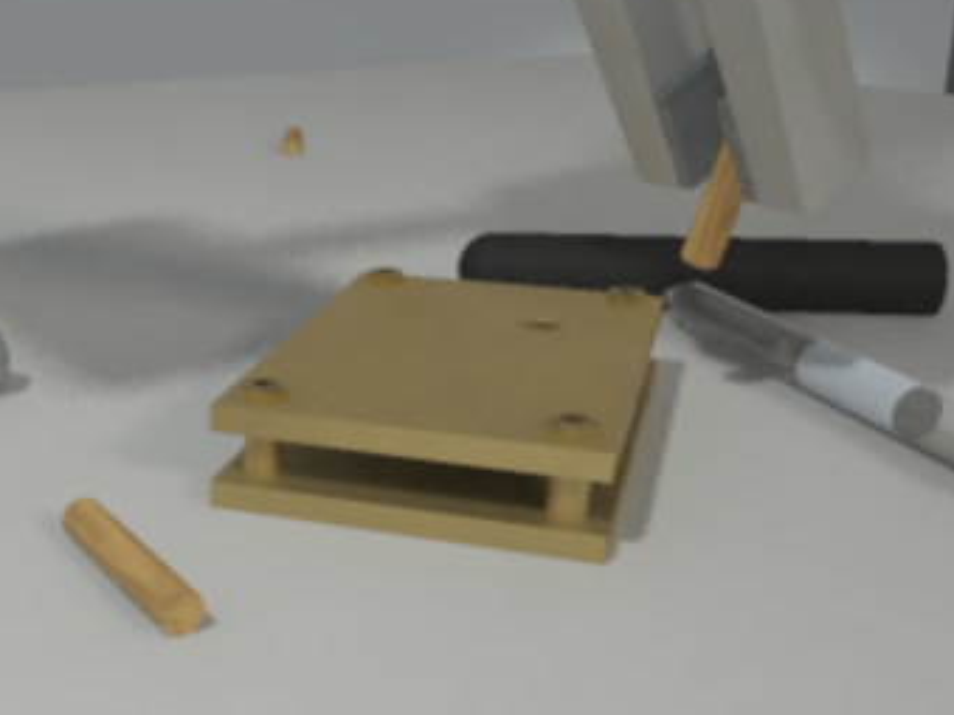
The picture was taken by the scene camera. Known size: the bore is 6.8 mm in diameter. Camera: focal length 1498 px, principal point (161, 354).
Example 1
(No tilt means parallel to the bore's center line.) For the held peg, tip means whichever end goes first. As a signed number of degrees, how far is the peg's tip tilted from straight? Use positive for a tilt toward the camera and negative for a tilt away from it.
-16°

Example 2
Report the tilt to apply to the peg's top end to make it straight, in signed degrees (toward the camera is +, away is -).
-16°

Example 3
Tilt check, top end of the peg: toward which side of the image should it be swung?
Left
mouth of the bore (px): (539, 324)
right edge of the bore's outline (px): (562, 326)
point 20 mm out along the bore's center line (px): (548, 196)
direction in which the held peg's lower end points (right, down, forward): [-0.12, 0.81, 0.57]
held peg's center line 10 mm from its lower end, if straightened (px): (706, 193)
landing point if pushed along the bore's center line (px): (692, 326)
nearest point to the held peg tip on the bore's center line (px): (544, 256)
